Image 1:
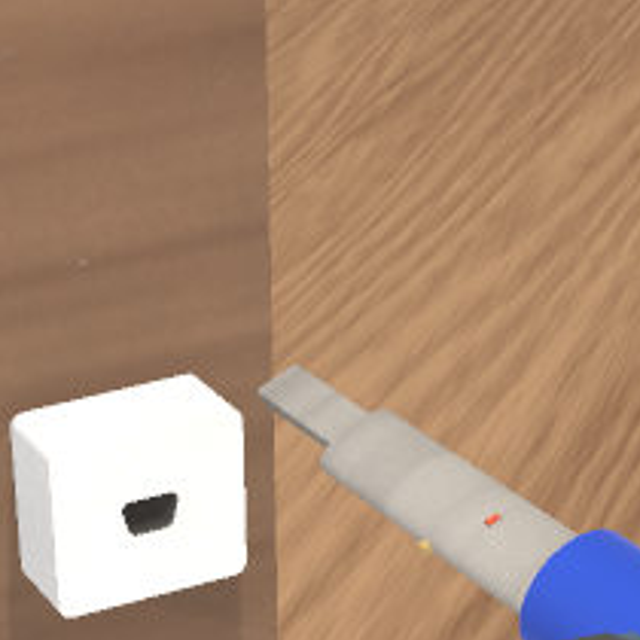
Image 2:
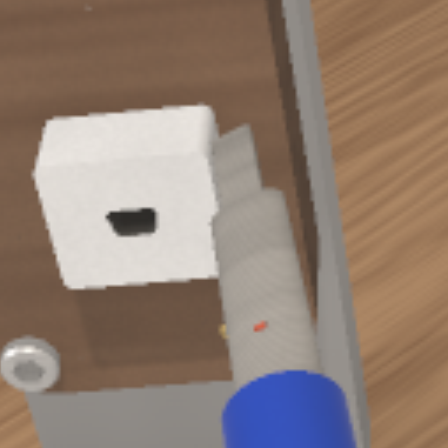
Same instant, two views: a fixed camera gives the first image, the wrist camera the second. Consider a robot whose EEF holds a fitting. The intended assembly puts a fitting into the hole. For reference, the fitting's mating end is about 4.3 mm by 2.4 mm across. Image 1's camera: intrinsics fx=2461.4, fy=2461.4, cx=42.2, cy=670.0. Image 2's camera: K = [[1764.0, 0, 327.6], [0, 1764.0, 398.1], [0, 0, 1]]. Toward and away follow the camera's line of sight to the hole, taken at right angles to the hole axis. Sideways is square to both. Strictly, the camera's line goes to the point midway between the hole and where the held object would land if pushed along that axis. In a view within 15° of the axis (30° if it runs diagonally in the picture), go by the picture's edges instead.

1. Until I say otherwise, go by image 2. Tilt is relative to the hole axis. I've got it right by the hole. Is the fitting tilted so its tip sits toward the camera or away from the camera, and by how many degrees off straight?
Tip toward the camera, 3°
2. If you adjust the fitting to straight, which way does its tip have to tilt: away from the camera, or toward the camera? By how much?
Away from the camera, 3 degrees
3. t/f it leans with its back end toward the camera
false
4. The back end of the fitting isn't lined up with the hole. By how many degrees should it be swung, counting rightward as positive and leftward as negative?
-10°
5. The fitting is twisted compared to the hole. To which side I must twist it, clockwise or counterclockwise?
Clockwise
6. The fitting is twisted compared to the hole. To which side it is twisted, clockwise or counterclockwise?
Counterclockwise
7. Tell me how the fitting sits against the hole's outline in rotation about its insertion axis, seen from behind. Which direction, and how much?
Counterclockwise, 19 degrees
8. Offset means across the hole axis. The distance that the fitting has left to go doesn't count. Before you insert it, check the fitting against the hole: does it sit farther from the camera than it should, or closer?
Closer
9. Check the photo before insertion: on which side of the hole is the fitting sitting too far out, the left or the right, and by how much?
The right, 9 mm
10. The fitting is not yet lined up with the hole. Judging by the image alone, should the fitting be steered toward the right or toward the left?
Toward the left
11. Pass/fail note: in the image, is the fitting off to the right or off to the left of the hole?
Off to the right
